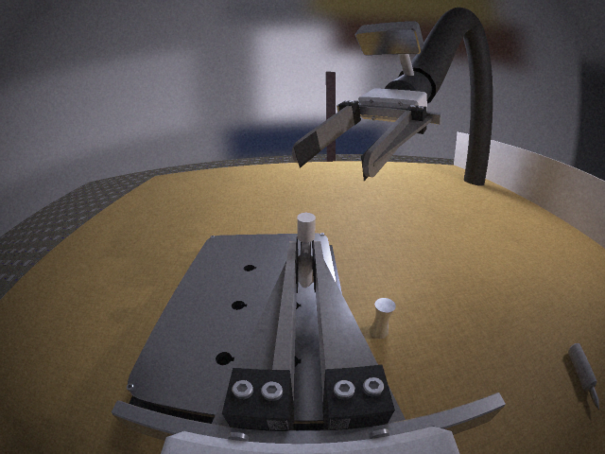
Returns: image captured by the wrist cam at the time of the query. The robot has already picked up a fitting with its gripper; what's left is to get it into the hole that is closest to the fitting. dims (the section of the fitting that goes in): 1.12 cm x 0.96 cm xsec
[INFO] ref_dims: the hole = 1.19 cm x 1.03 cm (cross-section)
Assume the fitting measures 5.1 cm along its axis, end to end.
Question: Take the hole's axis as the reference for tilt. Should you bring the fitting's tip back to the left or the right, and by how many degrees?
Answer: The right, 2°
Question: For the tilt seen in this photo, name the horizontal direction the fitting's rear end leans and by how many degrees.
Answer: Right, 2°
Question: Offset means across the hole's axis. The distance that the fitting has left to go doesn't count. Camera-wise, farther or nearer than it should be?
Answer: Farther
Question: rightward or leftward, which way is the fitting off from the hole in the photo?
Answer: rightward
